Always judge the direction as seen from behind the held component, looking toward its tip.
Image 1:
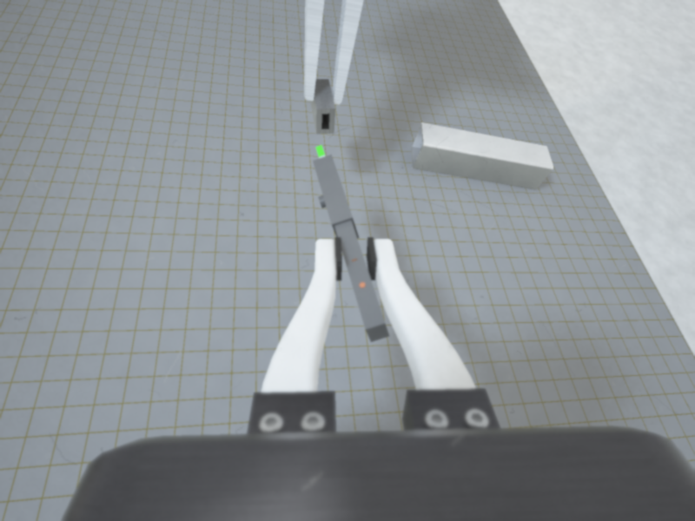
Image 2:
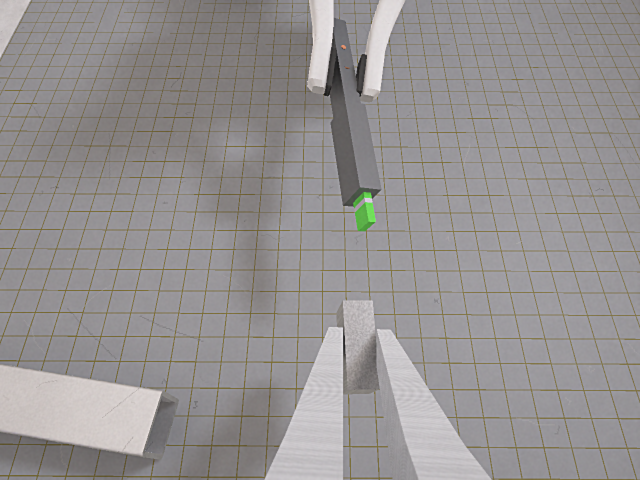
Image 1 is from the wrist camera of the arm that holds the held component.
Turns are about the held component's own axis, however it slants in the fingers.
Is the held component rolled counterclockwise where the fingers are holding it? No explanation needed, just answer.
yes
